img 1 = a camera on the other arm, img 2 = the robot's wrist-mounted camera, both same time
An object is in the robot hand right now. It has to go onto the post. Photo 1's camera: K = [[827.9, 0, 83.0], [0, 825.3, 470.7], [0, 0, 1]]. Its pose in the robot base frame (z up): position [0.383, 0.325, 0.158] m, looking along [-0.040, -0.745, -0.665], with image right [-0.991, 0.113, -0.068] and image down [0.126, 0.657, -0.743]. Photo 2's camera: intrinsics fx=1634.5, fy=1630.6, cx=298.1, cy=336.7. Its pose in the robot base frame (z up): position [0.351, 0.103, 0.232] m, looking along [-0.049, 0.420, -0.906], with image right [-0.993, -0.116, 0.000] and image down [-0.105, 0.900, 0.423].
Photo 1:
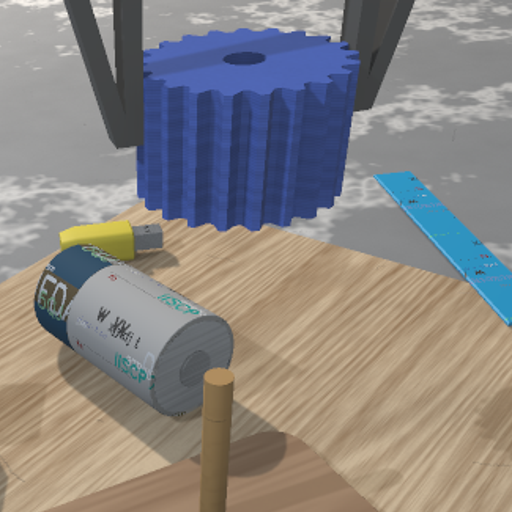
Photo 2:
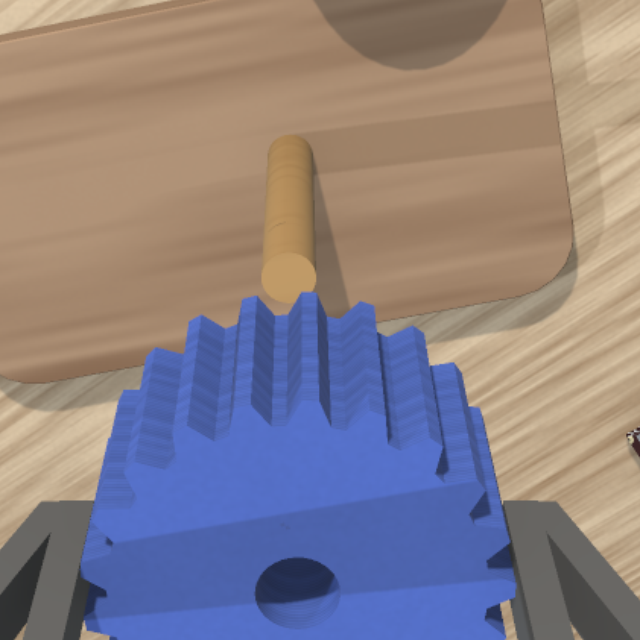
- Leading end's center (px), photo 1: [237, 186]
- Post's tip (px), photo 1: [219, 376]
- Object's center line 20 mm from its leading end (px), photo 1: [244, 70]
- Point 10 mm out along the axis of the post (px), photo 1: [221, 337]
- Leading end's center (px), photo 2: [297, 466]
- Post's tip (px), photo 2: [288, 278]
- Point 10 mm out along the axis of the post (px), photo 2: [288, 311]
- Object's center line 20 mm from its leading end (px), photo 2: [297, 581]
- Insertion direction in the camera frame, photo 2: [0.00, -0.42, 0.91]
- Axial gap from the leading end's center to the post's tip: 43.4 mm
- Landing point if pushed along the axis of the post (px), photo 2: [297, 288]
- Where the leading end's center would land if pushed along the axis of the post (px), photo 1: [226, 379]
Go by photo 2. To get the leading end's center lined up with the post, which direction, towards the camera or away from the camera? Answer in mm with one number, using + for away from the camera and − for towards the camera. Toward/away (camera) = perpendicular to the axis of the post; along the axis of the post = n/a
-1.4
